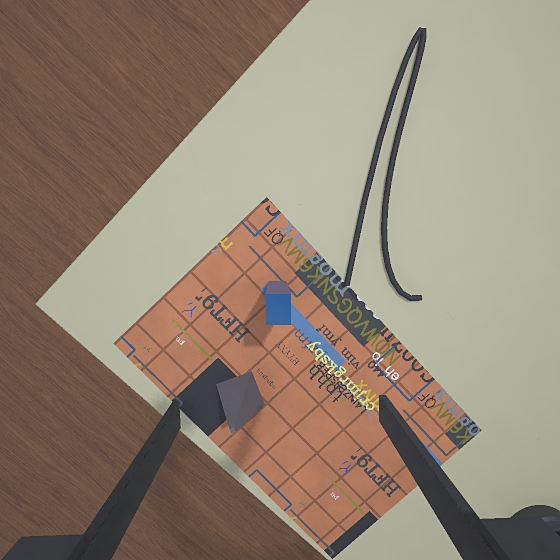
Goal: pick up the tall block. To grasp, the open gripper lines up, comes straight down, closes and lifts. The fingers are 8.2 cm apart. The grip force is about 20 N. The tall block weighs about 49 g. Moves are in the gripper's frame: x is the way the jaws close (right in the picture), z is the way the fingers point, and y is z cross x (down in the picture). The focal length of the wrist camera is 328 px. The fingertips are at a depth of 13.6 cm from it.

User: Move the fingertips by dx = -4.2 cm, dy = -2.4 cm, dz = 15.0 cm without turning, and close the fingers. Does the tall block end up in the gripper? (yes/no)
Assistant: no
